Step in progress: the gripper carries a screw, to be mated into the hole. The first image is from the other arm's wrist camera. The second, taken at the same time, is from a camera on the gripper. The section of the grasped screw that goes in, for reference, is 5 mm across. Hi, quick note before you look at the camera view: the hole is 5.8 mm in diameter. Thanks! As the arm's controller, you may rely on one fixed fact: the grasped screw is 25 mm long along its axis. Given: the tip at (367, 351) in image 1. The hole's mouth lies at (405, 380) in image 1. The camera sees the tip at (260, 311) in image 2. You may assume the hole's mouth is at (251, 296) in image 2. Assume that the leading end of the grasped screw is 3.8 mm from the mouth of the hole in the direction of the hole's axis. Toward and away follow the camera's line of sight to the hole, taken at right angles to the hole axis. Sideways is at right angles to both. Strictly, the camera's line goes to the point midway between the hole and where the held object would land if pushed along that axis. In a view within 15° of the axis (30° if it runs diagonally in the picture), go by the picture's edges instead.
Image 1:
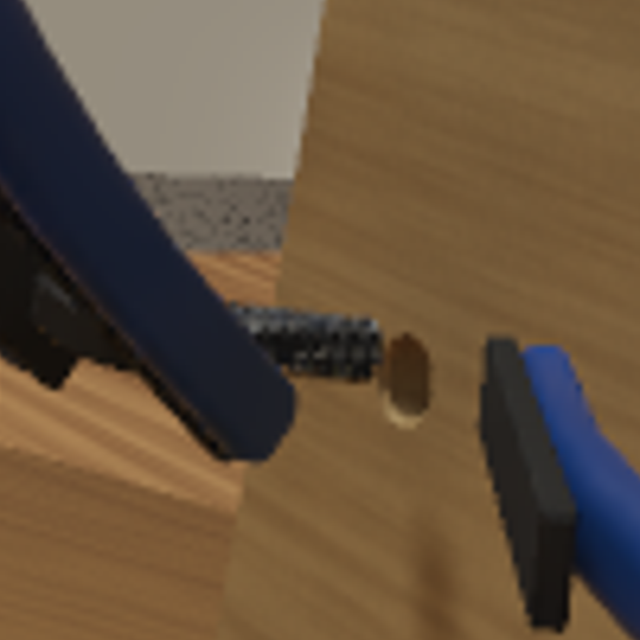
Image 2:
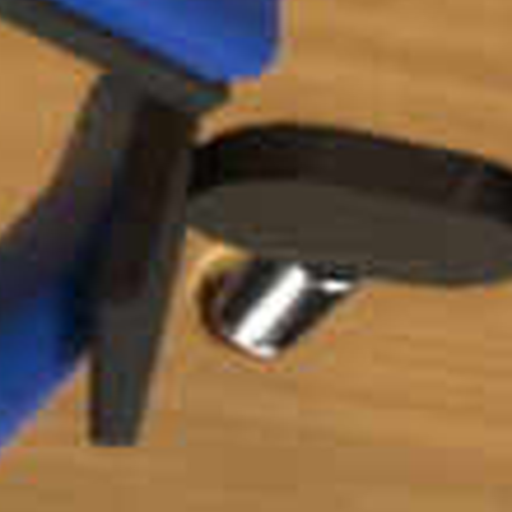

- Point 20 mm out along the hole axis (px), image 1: (174, 379)
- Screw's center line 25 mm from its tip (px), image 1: (53, 317)
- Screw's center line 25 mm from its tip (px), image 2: (406, 169)
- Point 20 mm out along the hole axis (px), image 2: (321, 159)
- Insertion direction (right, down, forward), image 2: [-0.26, 0.32, 0.91]
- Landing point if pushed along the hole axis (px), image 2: (248, 335)
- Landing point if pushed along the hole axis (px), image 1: (409, 351)
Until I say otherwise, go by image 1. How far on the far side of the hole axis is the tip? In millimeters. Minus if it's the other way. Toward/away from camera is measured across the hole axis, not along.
-0.6
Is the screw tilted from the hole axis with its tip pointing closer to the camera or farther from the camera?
Closer
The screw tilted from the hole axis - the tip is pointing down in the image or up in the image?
Down
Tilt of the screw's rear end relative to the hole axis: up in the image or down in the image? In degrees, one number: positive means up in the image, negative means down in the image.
5
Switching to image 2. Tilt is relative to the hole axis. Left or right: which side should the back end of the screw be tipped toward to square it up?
Left
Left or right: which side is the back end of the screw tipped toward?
Right
